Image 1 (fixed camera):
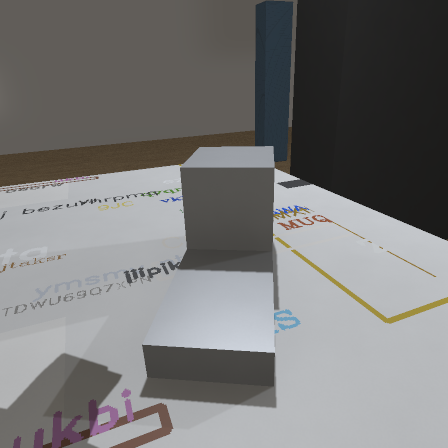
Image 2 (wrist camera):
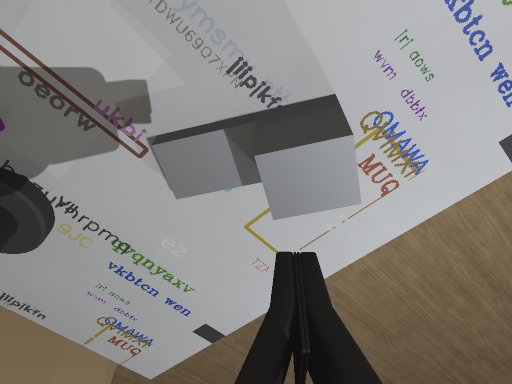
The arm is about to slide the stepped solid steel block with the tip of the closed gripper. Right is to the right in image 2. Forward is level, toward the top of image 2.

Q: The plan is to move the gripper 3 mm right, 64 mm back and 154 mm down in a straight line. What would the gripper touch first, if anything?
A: The stepped solid steel block
